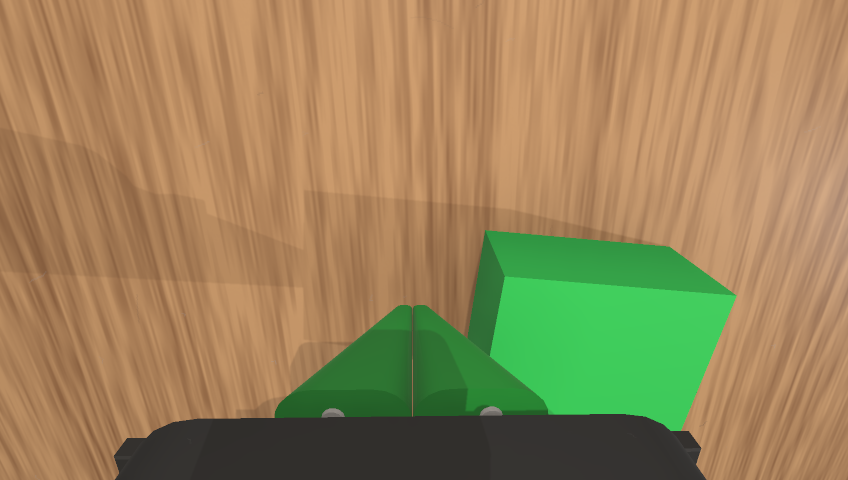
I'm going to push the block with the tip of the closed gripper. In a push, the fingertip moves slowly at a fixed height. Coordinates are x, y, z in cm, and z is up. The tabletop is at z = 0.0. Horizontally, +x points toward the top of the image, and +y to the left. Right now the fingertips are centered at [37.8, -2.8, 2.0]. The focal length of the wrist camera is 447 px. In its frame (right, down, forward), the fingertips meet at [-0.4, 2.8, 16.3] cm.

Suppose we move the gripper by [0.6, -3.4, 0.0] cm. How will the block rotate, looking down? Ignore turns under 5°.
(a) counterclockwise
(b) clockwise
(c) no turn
b

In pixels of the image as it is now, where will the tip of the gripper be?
[507, 303]

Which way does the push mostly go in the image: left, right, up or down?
right

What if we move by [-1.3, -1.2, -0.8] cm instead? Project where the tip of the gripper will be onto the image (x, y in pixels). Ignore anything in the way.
[443, 334]

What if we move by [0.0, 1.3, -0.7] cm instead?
[378, 307]

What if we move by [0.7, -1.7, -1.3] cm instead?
[455, 283]

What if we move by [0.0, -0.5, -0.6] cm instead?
[425, 309]

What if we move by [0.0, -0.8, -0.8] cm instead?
[433, 307]

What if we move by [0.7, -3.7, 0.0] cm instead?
[515, 299]
